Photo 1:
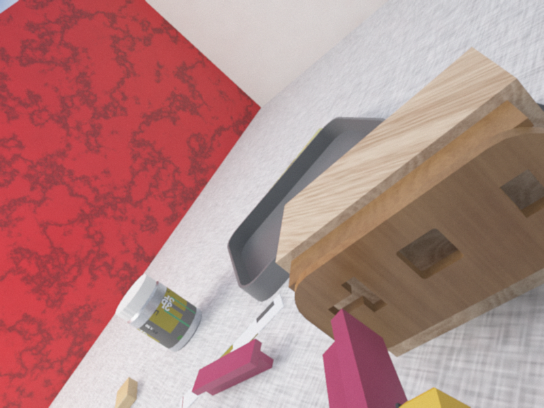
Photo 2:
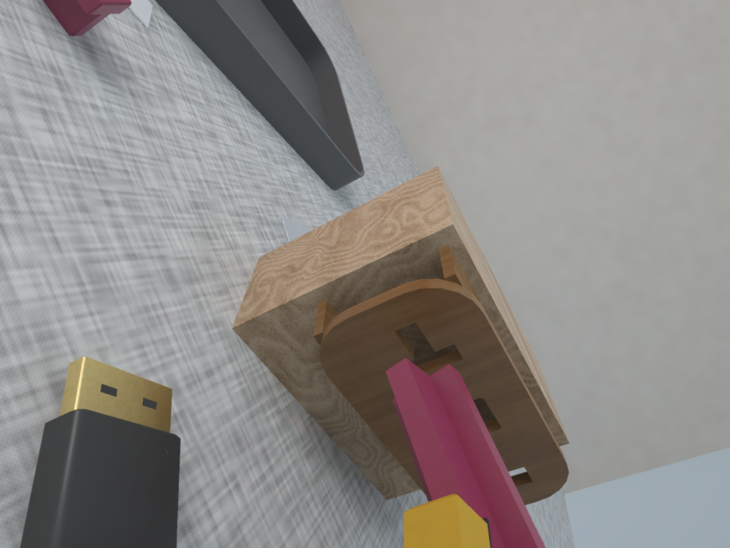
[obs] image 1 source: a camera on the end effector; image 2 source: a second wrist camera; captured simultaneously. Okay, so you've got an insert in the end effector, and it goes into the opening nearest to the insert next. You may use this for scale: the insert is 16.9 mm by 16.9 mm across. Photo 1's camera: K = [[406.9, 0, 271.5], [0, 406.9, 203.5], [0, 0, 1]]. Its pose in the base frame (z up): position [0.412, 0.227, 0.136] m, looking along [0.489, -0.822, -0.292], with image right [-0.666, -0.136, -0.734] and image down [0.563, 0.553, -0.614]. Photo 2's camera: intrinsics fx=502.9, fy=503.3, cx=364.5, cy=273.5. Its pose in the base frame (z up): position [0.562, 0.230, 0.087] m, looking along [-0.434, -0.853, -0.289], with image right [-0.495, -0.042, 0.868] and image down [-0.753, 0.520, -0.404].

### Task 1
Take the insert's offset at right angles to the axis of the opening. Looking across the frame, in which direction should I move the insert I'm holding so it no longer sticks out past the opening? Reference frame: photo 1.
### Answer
To the right.

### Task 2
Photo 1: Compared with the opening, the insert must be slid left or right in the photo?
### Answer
Right

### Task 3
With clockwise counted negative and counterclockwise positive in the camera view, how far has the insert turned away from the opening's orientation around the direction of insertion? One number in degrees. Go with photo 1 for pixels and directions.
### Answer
+7°

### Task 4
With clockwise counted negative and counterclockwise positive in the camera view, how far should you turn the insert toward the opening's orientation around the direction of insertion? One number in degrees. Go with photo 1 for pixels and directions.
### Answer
-7°

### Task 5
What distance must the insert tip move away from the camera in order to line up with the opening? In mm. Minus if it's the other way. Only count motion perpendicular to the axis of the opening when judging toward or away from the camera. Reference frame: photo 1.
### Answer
-3.2

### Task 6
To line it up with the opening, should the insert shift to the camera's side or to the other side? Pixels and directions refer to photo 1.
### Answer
the camera's side

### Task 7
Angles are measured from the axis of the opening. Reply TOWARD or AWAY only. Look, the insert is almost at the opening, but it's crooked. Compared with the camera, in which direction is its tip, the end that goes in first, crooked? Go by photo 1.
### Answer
AWAY
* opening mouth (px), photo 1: (351, 302)
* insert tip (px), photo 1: (345, 340)
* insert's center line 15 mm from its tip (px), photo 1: (352, 369)
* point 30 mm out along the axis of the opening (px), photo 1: (357, 380)
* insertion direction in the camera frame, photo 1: [0.11, -0.53, 0.84]
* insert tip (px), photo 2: (413, 376)
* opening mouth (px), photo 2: (420, 349)
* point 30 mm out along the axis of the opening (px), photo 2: (429, 443)
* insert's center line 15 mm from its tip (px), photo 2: (436, 431)
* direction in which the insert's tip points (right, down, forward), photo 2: [-0.26, -0.65, 0.71]
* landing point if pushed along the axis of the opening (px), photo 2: (410, 339)
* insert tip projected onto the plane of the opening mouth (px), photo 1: (343, 309)

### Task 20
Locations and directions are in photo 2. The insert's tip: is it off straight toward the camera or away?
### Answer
Toward, by 12°.

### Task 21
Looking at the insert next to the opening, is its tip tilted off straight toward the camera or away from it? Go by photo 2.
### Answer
Its tip is tilted off toward the camera.
